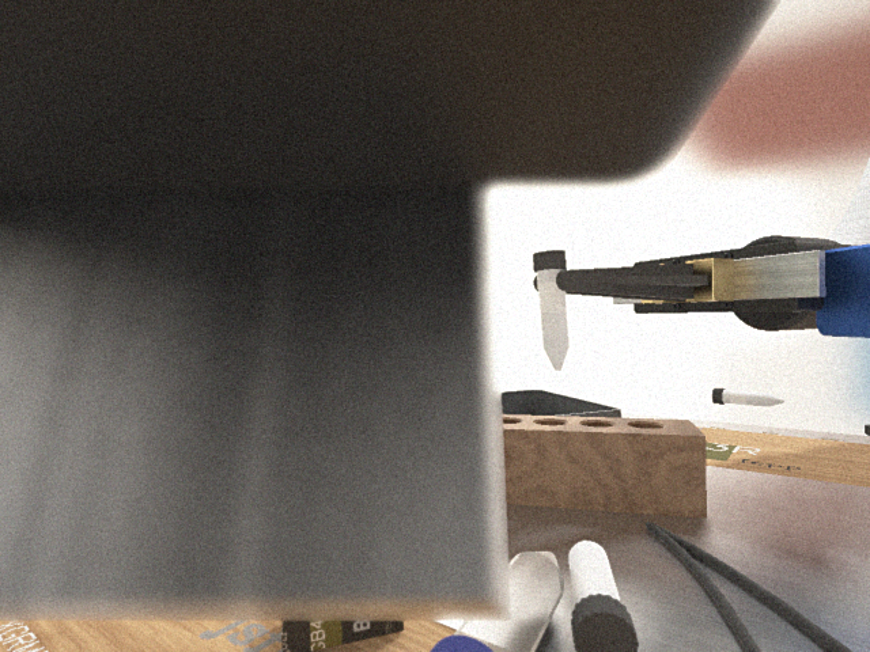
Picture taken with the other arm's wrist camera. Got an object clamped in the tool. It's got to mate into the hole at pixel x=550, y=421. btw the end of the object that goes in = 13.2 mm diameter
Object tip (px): (558, 371)
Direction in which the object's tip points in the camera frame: [0.07, 1.00, -0.04]
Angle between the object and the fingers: 91.1 deg

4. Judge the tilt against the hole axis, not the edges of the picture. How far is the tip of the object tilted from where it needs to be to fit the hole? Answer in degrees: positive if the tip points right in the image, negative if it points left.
+3.4°

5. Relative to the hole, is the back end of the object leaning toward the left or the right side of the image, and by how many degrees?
Toward the left side, 3.4 degrees
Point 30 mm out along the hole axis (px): (549, 364)

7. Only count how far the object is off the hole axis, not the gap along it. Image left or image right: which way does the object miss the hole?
Image right

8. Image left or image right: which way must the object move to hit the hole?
Image left
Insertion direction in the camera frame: [0.02, 1.00, 0.02]
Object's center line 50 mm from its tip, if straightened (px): (556, 269)

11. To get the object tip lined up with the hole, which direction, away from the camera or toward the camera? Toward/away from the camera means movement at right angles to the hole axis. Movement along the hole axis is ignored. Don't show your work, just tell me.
Away
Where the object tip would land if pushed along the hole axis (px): (559, 428)
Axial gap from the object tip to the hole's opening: 28.4 mm
